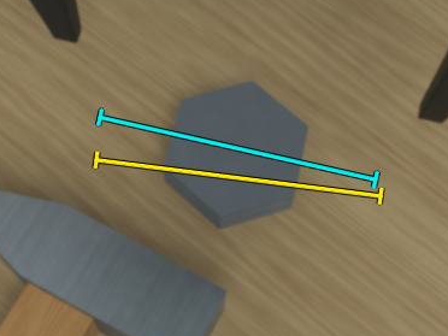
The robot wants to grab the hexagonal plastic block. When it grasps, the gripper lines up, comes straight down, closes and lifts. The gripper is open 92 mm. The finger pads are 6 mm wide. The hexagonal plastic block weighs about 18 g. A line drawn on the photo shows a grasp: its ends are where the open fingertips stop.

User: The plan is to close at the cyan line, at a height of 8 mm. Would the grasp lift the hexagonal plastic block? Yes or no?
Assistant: Yes
